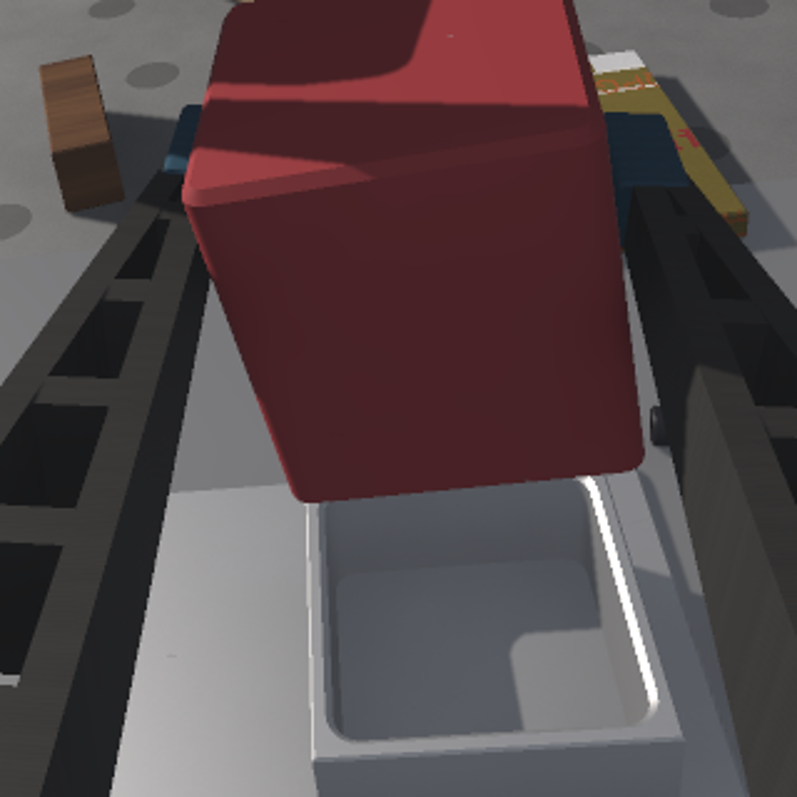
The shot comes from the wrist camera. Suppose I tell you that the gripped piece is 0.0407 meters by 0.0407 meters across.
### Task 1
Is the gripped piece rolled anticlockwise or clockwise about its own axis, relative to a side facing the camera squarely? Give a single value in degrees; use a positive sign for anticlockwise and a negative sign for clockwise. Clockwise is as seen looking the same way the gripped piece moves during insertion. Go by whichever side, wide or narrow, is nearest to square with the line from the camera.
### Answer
-7
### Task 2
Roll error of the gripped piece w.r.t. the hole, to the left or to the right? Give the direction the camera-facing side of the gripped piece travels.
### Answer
Left
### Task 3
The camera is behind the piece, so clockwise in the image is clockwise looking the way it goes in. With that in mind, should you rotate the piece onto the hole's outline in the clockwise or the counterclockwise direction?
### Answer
Rotate it in the counterclockwise direction.
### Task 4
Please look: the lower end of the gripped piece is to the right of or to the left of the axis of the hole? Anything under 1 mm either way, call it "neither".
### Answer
neither
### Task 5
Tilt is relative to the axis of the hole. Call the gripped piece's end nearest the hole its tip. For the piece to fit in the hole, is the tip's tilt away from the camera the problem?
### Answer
Yes
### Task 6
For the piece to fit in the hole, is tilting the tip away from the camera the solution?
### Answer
No
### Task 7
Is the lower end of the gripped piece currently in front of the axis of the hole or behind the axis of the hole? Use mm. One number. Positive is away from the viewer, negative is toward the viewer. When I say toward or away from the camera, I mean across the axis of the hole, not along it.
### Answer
1.0
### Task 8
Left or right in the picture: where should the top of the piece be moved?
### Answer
Right
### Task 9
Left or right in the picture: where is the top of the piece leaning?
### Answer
Left
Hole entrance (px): (471, 592)
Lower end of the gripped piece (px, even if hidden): (457, 367)
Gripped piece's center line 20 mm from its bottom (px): (428, 247)
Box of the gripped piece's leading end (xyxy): [302, 249, 636, 503]
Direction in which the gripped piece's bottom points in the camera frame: [0.26, 0.80, 0.55]
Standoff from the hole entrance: 43.9 mm
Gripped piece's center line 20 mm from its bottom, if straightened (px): (451, 242)
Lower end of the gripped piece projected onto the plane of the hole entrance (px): (467, 586)
